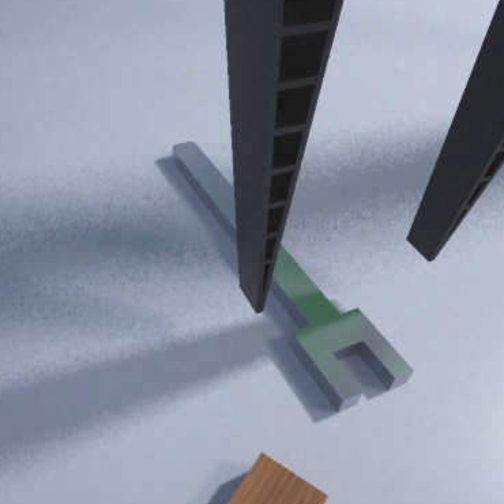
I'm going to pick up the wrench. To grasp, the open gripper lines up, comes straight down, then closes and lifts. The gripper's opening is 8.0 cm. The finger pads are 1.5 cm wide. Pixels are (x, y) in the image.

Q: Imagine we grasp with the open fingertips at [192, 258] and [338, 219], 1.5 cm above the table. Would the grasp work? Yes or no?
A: No
